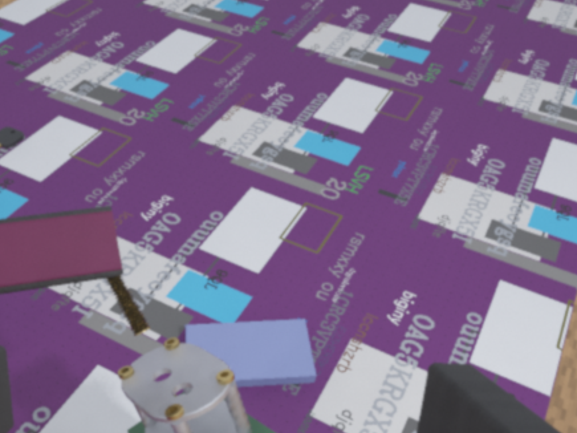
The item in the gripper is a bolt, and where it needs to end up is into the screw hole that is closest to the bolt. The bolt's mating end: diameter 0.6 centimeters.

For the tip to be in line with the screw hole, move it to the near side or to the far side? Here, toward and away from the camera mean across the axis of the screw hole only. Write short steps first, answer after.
Tip at (142, 331), screw hole at (161, 374)
Gap along the axis ≈ 16.1 mm
Pushed straight in, it lands at (160, 371)
Its miss has a component of 3.5 px to the far side
Scale that way ≈ 1.62 px/mm
Offset = 3.5 / 1.62 = 2.2 mm
=> near side
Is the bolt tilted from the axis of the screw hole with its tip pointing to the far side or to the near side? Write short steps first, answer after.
If it were straight, the bolt would be seen about 63° from end-on
It's seen about 83° from end-on
Its tail end leans 83 - 63 = 20° to the far side, so its tip points to the near side
=> near side
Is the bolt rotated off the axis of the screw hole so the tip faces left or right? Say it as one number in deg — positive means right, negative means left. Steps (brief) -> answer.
Tip at (142, 331)
10 mm back along its center line: (127, 303)
If it were straight, that would be at (130, 304)
The difference has a component of 2.7 px left
At about 3.29 px/mm, that's 2.7 / 3.29 = 0.8 mm
Its tail end leans asin(0.8 / 10) = 5° that way, so its tip points right
=> 5
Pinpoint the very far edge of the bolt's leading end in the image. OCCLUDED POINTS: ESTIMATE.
(142, 330)
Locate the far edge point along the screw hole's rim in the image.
(159, 369)
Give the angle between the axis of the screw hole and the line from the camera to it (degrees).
58
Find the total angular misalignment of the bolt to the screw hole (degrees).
21
